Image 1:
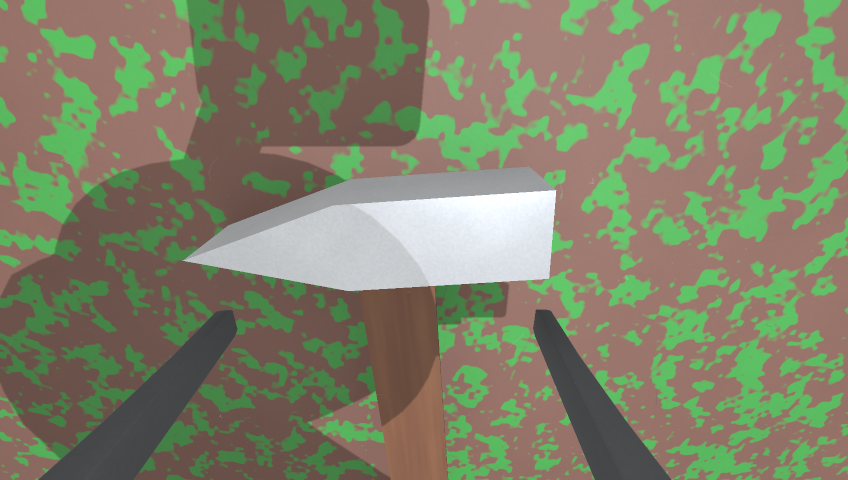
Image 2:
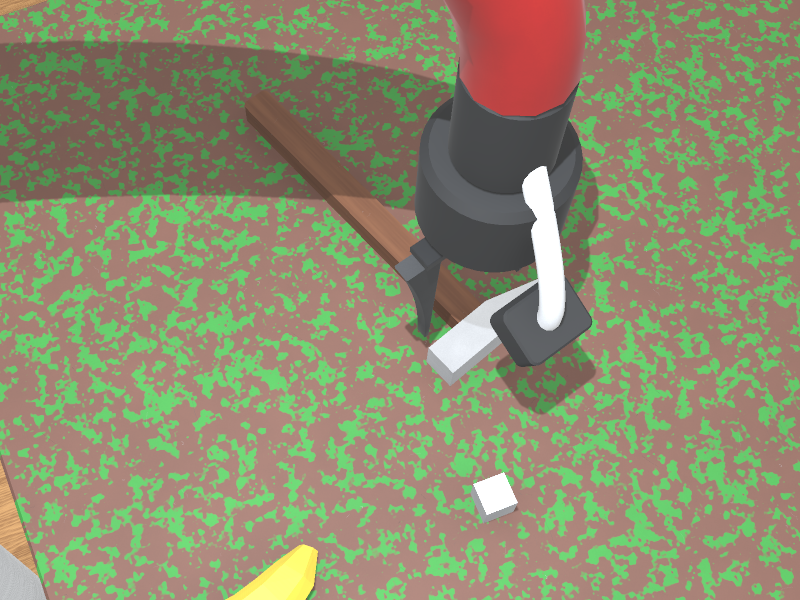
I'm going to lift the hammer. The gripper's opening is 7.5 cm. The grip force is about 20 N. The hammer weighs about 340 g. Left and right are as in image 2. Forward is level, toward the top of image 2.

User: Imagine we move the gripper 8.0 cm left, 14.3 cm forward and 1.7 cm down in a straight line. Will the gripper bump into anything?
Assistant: Yes
